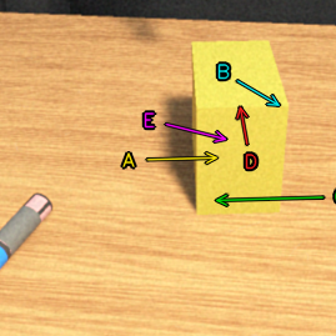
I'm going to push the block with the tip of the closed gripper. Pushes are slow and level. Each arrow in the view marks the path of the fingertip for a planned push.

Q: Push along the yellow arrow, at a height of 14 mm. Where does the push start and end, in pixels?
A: From (147, 159) to (216, 157)

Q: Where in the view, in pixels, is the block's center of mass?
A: (234, 124)

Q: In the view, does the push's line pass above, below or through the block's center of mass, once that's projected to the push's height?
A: Through it

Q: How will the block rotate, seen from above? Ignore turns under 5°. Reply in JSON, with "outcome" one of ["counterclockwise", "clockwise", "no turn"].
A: {"outcome": "no turn"}
